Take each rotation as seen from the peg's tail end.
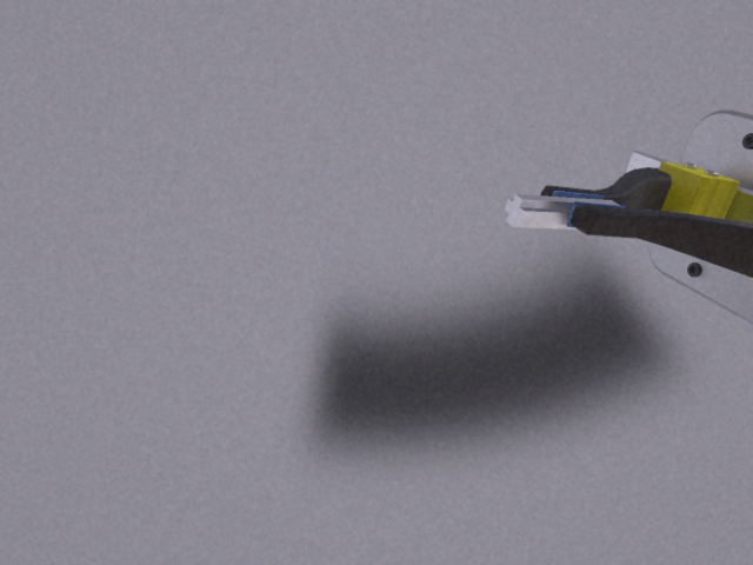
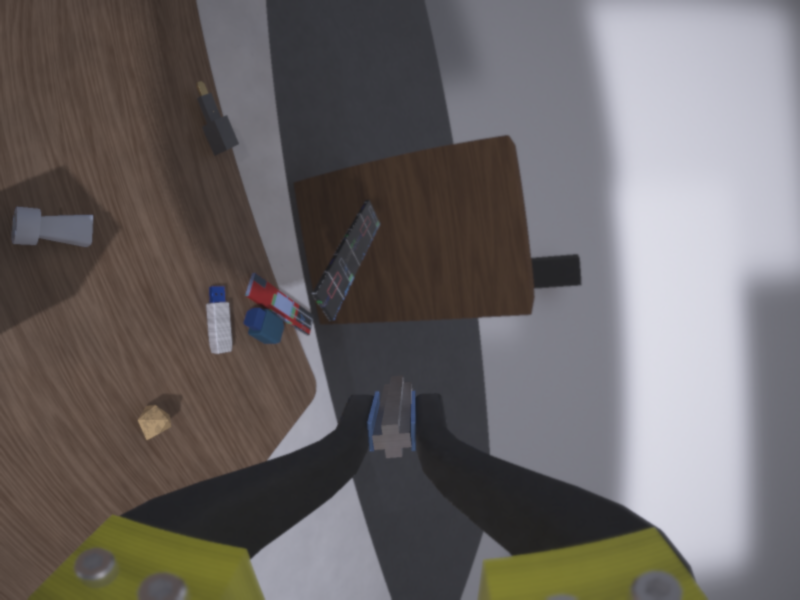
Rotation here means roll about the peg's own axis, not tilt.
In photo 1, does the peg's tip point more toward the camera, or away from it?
toward
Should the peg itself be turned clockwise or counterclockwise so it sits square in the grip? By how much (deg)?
5° clockwise
